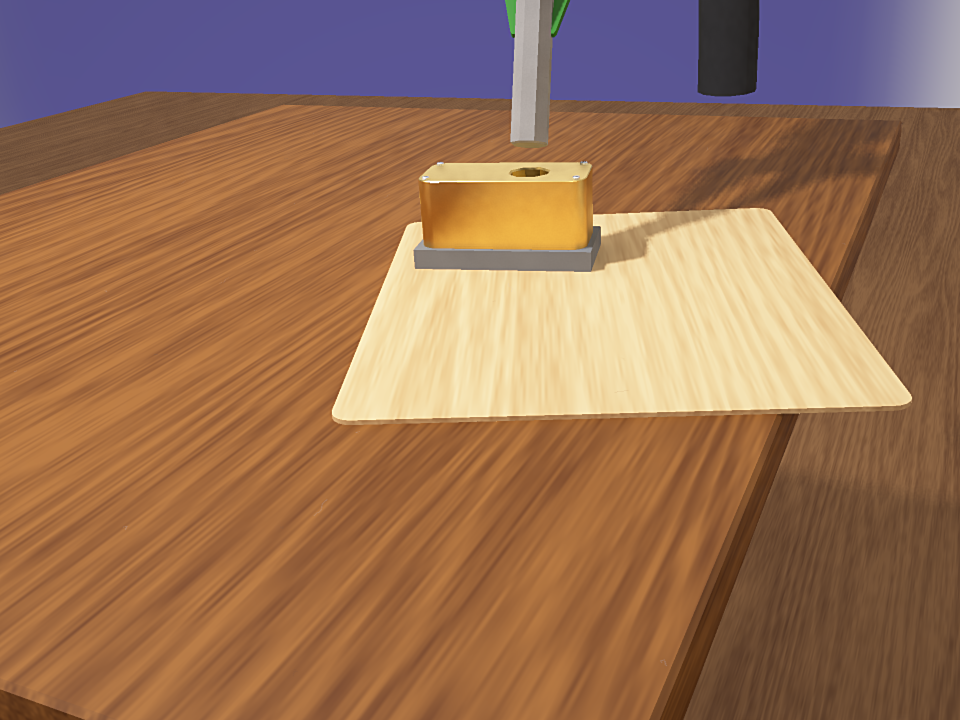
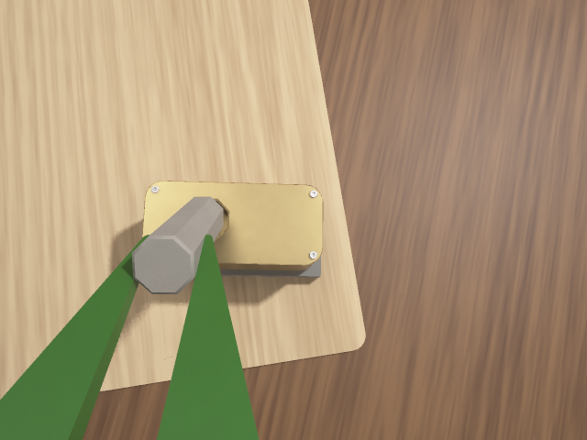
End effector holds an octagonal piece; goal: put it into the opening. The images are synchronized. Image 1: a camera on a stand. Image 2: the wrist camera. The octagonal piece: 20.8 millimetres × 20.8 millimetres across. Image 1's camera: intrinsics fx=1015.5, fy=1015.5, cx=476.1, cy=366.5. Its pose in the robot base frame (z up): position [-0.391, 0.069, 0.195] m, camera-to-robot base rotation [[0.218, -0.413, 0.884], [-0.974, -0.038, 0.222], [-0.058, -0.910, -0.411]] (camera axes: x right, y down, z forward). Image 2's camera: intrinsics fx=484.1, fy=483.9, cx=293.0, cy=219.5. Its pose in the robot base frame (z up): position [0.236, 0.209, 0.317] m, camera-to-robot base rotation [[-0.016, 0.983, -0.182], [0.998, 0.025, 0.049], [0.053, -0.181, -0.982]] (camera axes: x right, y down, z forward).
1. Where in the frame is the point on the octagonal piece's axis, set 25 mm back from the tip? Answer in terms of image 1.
(531, 101)
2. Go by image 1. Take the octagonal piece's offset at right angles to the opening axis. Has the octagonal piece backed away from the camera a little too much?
Yes
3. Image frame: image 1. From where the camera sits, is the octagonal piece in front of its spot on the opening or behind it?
behind
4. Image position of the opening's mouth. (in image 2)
(207, 219)
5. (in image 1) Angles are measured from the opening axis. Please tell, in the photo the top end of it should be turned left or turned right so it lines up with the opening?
left
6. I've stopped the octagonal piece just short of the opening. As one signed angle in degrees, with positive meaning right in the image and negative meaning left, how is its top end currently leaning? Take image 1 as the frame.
5°
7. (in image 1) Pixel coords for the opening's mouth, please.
(529, 172)
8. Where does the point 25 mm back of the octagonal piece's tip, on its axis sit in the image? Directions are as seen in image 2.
(195, 226)
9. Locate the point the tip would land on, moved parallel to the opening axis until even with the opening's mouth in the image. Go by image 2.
(207, 221)
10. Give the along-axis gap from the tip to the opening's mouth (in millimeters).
15
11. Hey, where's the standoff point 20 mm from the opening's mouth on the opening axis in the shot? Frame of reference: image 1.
(528, 137)
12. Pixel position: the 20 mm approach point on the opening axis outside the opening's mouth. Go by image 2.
(203, 212)
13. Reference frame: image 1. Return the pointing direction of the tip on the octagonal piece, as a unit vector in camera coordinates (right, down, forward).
[-0.04, 1.00, 0.06]
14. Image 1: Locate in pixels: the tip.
(529, 145)
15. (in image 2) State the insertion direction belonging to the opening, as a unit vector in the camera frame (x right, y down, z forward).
[-0.05, 0.18, 0.98]
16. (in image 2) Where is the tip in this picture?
(203, 216)
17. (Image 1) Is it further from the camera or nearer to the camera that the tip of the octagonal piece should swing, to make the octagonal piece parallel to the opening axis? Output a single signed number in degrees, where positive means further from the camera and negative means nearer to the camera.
21
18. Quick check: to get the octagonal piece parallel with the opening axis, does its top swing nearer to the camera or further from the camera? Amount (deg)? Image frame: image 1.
21° nearer
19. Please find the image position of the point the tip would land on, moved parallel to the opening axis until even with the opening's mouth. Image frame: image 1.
(530, 171)
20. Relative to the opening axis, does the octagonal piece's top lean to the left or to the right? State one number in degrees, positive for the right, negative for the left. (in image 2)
-1
